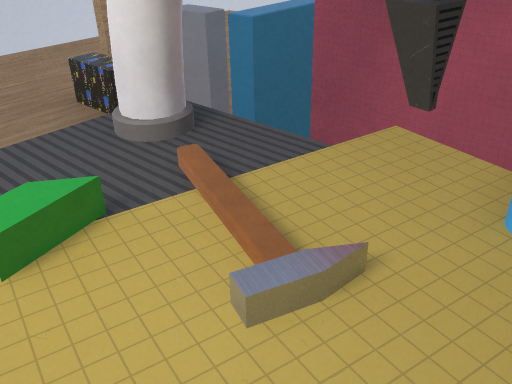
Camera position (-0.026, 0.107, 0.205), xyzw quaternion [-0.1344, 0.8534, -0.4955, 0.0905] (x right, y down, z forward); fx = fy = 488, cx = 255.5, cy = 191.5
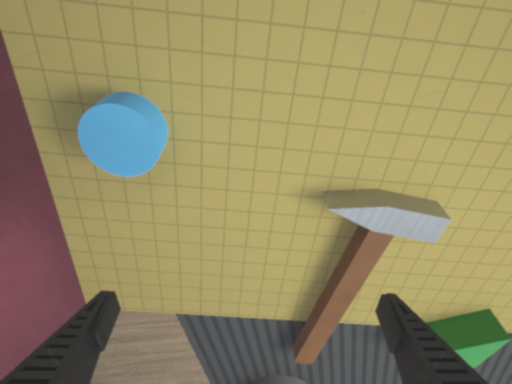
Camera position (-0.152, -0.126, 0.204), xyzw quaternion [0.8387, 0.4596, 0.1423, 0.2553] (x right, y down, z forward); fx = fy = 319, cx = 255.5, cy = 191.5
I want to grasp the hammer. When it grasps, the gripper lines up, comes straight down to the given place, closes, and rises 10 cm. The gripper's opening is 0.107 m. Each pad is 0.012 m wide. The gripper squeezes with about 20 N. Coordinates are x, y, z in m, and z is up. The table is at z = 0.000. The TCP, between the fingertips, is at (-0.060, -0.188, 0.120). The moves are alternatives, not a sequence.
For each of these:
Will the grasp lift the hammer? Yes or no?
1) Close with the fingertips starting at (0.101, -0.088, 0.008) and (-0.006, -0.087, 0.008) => No
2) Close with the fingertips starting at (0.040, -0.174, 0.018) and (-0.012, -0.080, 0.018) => Yes
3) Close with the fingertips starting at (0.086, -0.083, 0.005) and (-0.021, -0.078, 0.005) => No
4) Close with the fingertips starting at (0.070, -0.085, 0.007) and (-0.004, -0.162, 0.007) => Yes
